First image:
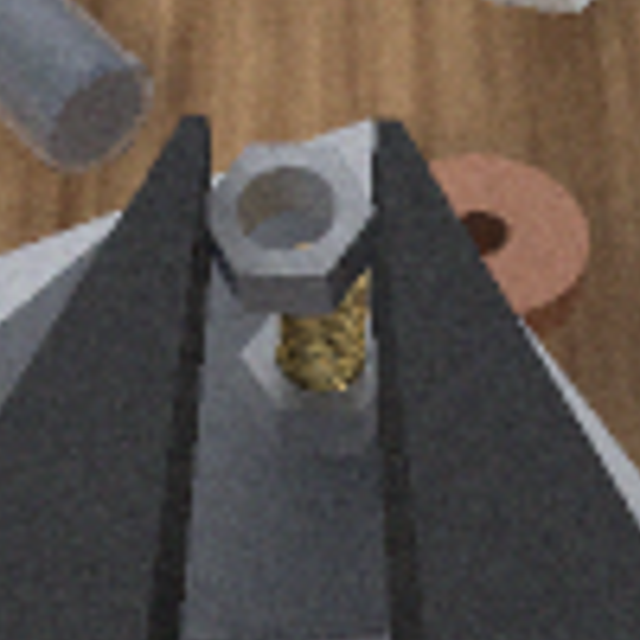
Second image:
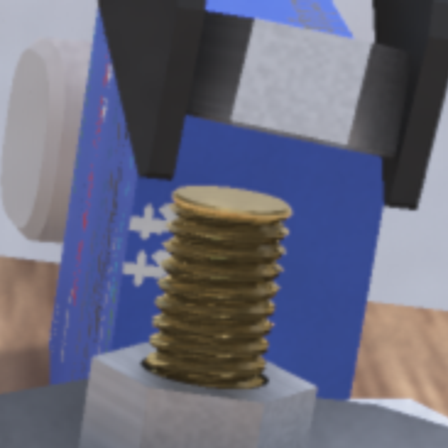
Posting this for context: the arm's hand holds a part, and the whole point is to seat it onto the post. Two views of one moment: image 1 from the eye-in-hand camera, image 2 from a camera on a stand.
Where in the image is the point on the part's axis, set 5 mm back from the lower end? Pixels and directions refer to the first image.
(288, 220)
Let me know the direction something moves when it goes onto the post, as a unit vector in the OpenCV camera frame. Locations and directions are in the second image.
[-0.10, 0.95, 0.31]
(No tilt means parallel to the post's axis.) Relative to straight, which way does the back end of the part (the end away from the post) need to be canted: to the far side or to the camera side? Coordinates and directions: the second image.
Camera side
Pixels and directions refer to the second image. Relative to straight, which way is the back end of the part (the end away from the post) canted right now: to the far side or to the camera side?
Far side
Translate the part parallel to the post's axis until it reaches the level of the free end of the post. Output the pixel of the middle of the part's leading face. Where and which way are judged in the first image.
(292, 284)
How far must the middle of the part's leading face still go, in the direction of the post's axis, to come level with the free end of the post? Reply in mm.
4.2 mm
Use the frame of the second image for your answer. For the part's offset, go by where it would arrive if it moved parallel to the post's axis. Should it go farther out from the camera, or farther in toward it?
Farther in toward the camera, 1.7 mm.
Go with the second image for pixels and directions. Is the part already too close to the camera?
No
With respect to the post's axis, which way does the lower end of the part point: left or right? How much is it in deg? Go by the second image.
Left, 4°
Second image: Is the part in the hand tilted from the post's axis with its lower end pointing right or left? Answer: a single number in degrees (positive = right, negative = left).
-4
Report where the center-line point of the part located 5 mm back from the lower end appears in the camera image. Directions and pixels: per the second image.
(301, 59)
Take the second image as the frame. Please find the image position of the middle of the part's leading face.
(283, 135)
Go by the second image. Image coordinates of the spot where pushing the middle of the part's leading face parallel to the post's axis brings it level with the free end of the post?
(273, 199)
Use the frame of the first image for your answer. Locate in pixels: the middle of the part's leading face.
(293, 252)
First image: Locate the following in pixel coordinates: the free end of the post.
(324, 272)
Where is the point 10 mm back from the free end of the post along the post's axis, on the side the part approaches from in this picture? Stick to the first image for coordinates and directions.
(326, 194)
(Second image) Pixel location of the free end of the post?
(232, 198)
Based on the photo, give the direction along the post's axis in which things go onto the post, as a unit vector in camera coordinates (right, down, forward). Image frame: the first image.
[-0.02, 0.68, 0.73]
